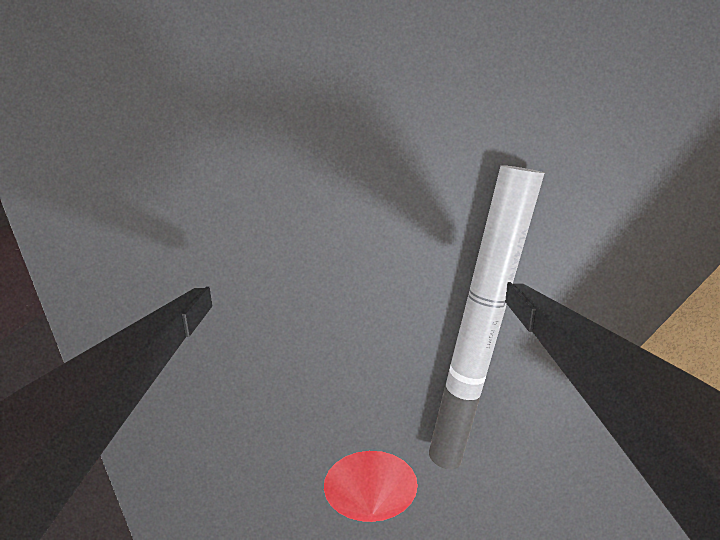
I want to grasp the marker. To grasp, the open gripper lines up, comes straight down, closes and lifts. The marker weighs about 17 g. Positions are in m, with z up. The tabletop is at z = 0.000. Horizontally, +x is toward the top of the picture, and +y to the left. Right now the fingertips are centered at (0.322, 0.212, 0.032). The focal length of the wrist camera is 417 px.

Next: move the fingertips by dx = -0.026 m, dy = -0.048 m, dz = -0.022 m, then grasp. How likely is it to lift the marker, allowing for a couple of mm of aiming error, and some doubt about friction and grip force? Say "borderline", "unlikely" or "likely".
borderline
